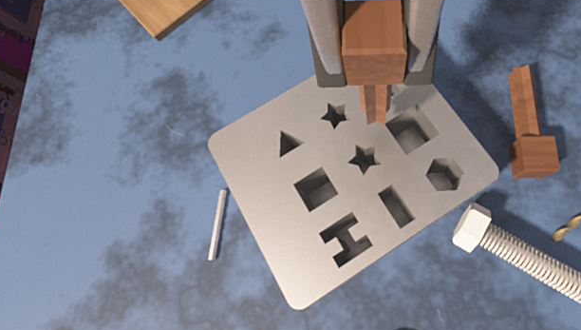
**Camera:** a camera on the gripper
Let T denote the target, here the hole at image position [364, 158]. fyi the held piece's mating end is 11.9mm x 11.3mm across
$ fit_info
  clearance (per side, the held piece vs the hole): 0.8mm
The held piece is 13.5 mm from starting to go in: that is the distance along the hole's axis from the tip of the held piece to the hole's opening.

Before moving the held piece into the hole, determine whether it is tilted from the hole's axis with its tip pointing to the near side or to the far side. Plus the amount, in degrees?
far side, 2°
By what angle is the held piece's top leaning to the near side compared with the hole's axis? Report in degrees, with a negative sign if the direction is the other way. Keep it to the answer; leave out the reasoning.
2
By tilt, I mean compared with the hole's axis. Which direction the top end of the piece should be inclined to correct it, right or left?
It should be inclined to the left.
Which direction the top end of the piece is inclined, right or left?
It is inclined to the right.
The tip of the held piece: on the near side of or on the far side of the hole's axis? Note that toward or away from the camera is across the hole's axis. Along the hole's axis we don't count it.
far side
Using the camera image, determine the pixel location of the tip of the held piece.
[375, 113]
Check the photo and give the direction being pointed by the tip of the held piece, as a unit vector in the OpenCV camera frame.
[0.02, 0.26, 0.96]
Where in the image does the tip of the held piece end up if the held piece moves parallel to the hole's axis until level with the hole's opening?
[377, 125]
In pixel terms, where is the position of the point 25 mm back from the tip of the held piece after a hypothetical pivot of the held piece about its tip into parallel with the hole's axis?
[372, 83]
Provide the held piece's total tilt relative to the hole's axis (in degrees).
2°
